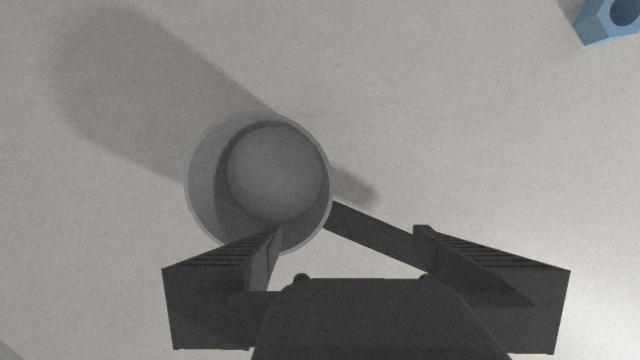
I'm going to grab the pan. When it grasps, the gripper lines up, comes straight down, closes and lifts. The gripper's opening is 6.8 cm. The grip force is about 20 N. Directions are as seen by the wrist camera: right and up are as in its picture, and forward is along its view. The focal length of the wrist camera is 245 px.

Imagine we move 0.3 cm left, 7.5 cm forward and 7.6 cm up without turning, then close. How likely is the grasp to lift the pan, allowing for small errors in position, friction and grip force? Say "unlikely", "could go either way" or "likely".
unlikely

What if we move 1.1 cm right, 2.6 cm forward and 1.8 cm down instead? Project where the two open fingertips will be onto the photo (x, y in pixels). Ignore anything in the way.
(305, 256) and (413, 256)

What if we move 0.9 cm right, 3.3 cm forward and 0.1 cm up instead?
(303, 223) and (407, 223)
